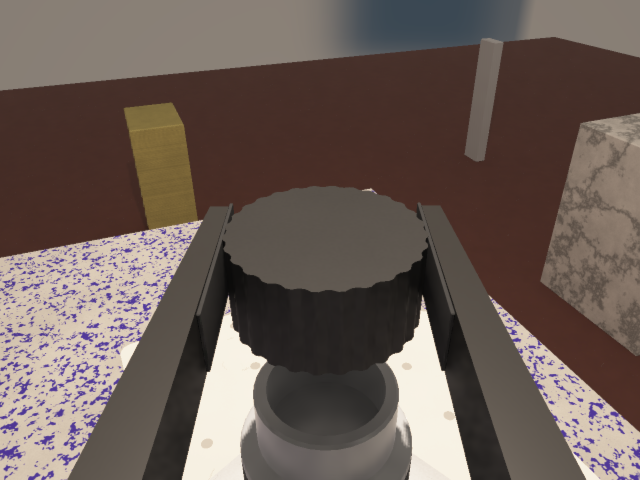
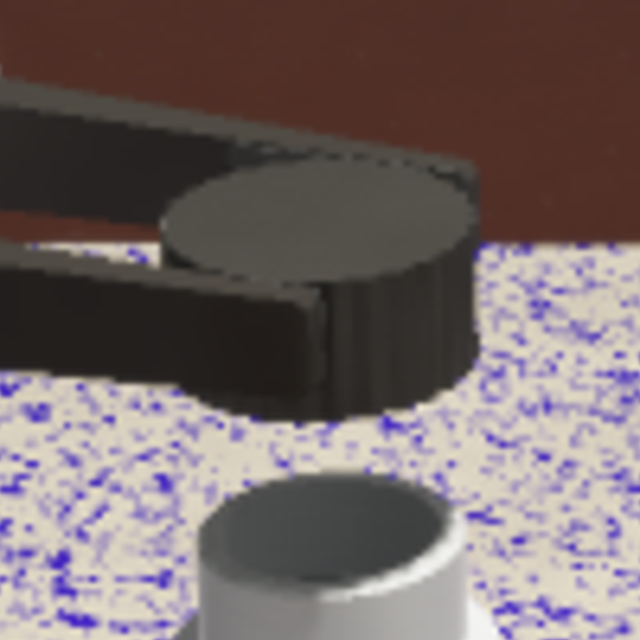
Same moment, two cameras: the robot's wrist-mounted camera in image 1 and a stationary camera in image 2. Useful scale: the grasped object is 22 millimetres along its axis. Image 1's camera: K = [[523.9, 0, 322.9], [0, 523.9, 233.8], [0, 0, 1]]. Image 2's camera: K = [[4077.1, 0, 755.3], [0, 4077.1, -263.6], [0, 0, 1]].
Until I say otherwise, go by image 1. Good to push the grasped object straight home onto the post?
Yes. It's lined up and straight, so push it straight on.
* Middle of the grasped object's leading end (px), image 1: [325, 306]
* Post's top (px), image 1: [325, 385]
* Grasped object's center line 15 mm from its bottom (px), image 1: [325, 257]
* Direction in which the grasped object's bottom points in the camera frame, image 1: [0.01, 0.86, 0.51]
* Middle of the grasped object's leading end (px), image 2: [322, 355]
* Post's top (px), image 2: [330, 529]
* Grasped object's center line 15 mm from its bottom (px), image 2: [319, 264]
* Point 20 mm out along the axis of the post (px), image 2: [326, 410]
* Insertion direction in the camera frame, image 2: [0.00, 0.96, 0.28]
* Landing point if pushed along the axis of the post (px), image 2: [327, 528]
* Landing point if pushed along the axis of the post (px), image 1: [325, 386]
